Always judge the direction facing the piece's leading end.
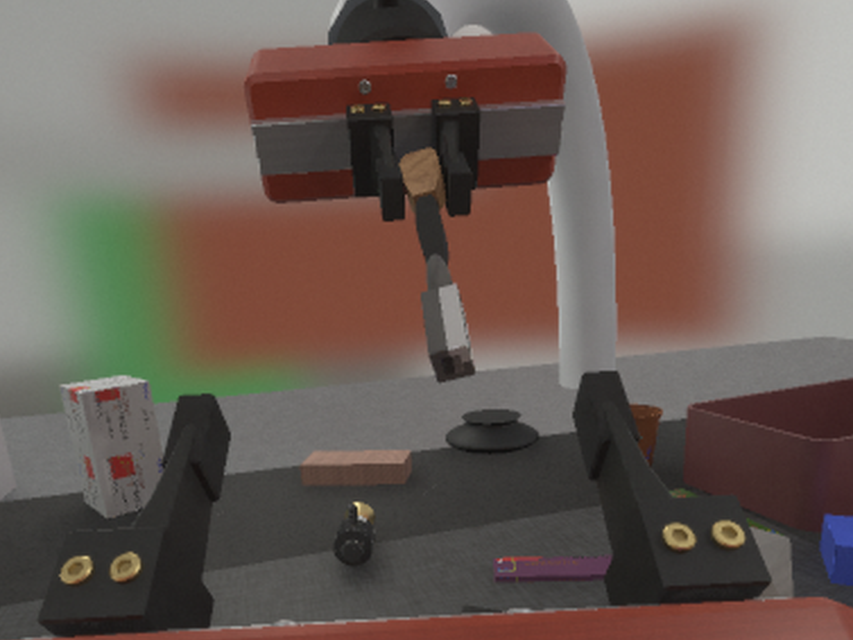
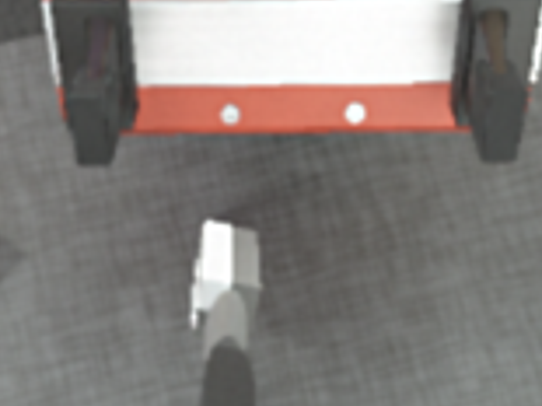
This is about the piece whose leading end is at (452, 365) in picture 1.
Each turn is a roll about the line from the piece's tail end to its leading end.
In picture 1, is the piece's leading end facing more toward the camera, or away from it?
Toward

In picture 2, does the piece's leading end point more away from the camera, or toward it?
Away

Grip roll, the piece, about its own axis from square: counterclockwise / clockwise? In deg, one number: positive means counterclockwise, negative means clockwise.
+14
